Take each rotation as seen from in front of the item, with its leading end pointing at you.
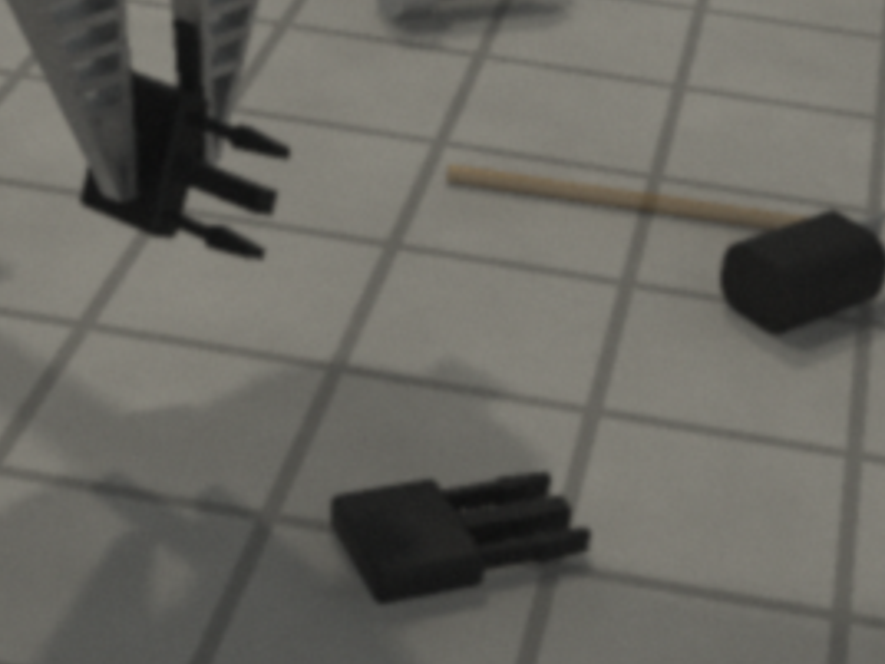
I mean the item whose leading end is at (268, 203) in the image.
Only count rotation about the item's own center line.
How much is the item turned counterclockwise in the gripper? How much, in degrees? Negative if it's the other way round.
-24

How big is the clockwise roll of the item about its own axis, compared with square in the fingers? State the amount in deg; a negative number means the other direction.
24
